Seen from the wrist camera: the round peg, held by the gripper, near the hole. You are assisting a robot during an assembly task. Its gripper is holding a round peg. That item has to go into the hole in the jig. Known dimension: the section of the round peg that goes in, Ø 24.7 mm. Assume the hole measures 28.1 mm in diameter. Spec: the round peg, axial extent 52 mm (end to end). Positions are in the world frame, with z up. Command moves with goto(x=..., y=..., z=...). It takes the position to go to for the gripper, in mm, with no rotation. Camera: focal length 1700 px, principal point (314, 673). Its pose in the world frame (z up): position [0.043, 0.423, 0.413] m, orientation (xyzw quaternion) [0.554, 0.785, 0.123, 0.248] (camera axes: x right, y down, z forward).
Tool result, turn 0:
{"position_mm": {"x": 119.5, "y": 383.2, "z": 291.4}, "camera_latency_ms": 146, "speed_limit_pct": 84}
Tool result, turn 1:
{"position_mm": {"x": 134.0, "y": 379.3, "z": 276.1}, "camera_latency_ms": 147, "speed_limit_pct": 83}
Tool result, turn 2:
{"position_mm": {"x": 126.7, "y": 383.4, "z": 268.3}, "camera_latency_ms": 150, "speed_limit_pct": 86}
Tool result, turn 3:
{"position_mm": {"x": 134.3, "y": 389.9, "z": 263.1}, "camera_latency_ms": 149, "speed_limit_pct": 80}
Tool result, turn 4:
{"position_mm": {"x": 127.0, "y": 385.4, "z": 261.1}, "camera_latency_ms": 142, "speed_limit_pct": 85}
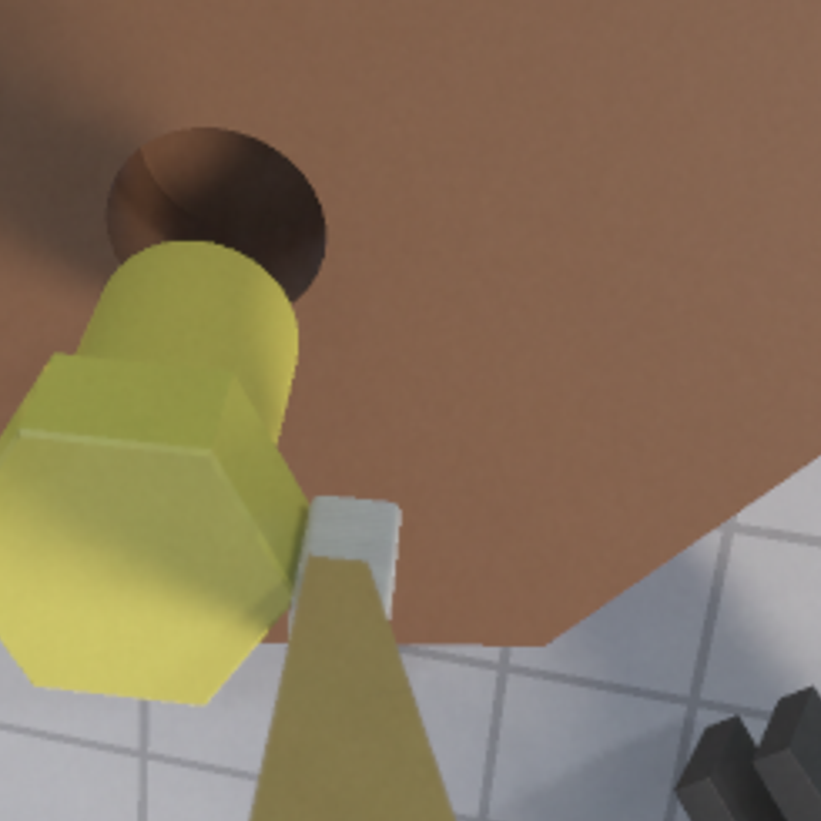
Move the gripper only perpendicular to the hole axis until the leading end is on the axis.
goto(x=123.1, y=384.5, z=262.3)
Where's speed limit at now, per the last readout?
85%
